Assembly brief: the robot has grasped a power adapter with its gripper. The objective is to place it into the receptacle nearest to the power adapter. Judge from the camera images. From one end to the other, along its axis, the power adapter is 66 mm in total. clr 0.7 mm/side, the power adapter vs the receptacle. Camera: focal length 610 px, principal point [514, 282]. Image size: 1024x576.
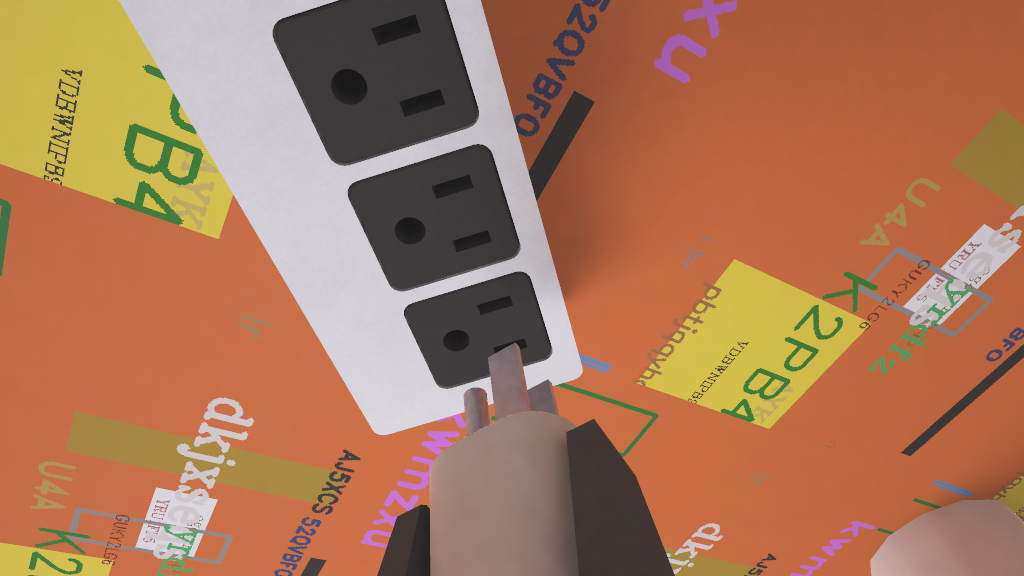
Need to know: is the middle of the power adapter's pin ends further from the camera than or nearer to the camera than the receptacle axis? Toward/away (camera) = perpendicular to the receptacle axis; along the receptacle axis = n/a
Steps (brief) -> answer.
Tip at [499, 380], receptacle at [481, 333]
Gap along the axis ≈ 17.5 mm
Pushed straight in, it lands at [490, 328]
Its miss has a component of 3.4 px nearer to the camera
Scale that way ≈ 3.51 px/mm
Offset = 3.4 / 3.51 = 1.0 mm
Answer: nearer
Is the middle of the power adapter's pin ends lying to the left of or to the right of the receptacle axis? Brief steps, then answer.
Tip at [499, 380], receptacle at [481, 333]
Gap along the axis ≈ 17.5 mm
Pushed straight in, it lands at [490, 328]
Its miss has a component of 9.9 px to the right
Scale that way ≈ 4.43 px/mm
Offset = 9.9 / 4.43 = 2.2 mm
Answer: right
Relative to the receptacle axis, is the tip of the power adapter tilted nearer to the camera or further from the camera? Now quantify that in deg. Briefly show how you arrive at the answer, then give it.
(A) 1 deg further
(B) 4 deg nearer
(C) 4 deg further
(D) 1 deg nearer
Tip at [499, 380]
30 mm back along its center line: [517, 514]
If it were straight, that would be at [519, 506]
The difference has a component of 7.5 px further from the camera
At about 3.89 px/mm, that's 7.5 / 3.89 = 1.9 mm
Its tail end leans asin(1.9 / 30) = 4° that way, so its tip points nearer to the camera
Answer: B
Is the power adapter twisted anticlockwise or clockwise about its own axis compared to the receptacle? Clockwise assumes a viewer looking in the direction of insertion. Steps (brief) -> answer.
Across its tip, its midline runs from [465, 398] to [533, 362]
Matched to the receptacle, that would run from [460, 391] to [538, 370]
So it's rolled about 17° anticlockwise
Answer: anticlockwise
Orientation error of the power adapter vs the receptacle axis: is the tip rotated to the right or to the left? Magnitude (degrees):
1 deg right
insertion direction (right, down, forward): [-0.13, -0.54, 0.83]
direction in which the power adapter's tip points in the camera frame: [-0.12, -0.59, 0.80]
